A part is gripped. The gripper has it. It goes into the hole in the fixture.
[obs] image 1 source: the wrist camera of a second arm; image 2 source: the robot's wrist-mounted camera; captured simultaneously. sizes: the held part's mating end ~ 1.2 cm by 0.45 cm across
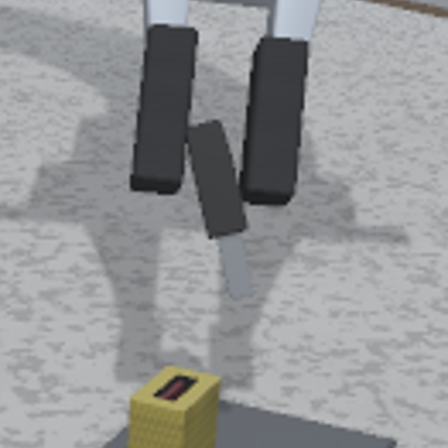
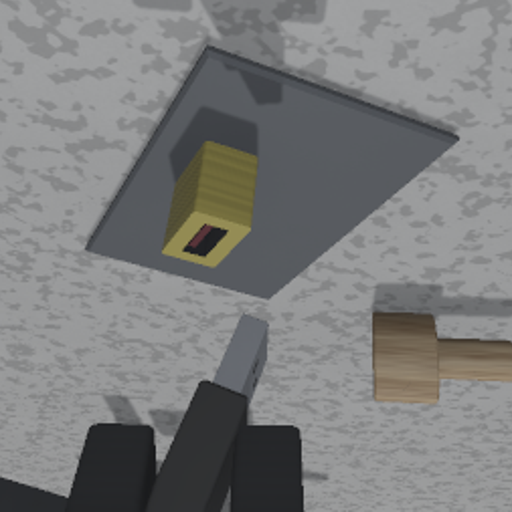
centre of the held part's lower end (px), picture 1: (240, 290)
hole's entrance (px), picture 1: (176, 387)
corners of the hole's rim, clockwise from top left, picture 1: (151, 396), (177, 374), (200, 379), (174, 402)
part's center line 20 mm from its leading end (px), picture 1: (217, 187)
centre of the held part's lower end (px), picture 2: (255, 337)
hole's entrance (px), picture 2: (204, 241)
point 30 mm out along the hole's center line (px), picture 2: (177, 419)
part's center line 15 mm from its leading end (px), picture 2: (217, 429)
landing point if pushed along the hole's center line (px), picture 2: (264, 233)
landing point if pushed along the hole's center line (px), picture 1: (233, 380)
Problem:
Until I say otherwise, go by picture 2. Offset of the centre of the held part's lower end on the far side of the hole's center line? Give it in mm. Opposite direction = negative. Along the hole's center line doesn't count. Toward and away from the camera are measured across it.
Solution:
-5.5
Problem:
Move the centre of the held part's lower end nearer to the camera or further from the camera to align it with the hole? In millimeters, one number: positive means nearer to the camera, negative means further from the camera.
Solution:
-5.5
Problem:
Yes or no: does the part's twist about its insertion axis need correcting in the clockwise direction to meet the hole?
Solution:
Yes
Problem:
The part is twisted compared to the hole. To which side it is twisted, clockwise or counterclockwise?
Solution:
Counterclockwise
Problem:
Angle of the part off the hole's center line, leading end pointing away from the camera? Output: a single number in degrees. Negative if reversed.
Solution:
7
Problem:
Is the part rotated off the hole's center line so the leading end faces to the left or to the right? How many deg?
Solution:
17° right
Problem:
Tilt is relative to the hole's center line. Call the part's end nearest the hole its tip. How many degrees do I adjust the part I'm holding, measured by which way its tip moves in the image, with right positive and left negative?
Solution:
-17°
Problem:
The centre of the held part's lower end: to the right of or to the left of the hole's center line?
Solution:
right
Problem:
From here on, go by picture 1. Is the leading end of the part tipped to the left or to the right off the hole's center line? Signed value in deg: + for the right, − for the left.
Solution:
17
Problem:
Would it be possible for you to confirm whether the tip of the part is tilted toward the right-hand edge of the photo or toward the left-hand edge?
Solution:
It is tilted toward the right-hand edge.
